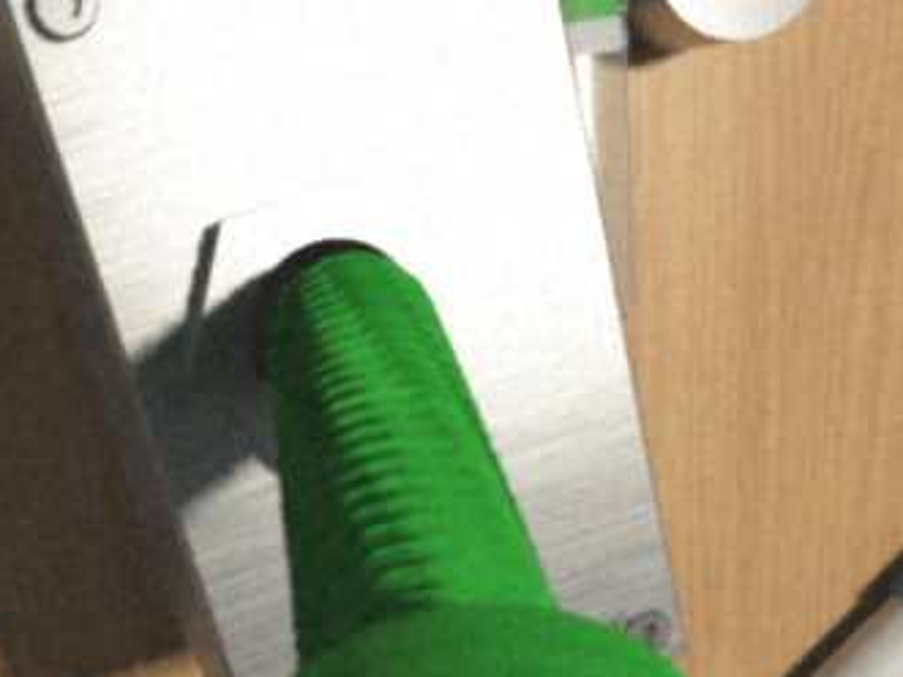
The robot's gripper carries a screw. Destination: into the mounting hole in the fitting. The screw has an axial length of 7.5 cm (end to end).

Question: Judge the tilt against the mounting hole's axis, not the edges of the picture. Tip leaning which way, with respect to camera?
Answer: Away from the camera.
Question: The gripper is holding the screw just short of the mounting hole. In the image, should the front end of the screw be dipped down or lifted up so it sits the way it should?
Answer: down
